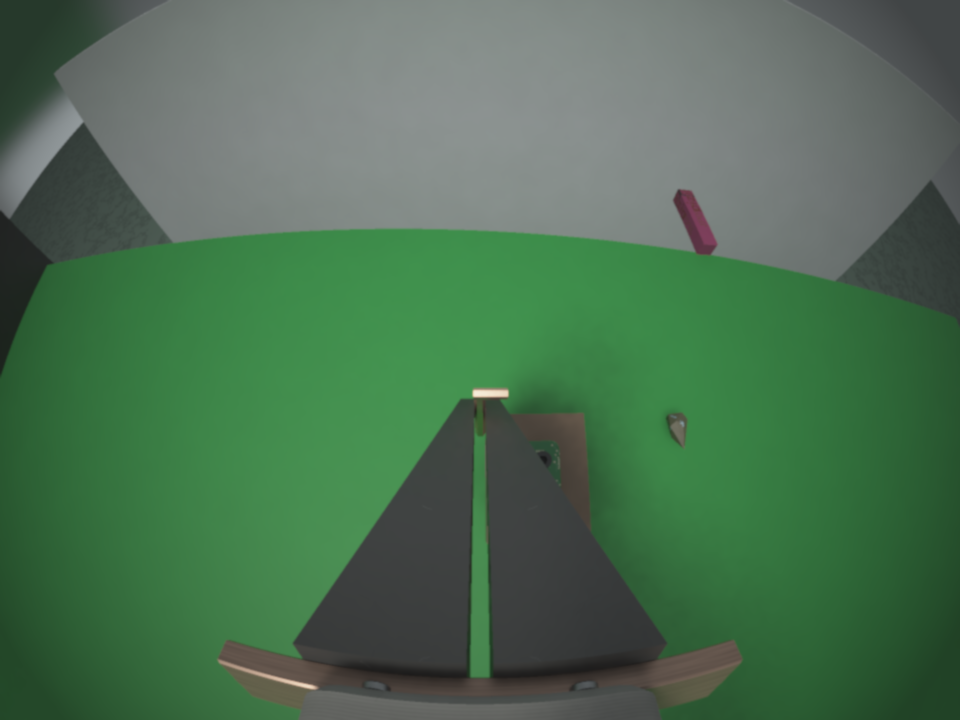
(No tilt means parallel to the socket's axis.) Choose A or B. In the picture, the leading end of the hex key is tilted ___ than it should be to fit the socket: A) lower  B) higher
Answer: A
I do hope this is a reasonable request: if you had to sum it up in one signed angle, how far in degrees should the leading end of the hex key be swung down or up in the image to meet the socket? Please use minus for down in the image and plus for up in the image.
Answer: +15.1°
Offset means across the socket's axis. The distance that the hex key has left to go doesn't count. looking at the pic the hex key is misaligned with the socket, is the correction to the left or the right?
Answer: to the right
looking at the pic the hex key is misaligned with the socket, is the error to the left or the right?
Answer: to the left
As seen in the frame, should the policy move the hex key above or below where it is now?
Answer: Below
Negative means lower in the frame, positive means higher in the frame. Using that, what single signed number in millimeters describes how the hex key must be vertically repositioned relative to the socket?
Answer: -6 mm
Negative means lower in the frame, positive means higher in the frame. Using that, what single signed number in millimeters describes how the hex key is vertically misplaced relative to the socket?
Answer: +6 mm
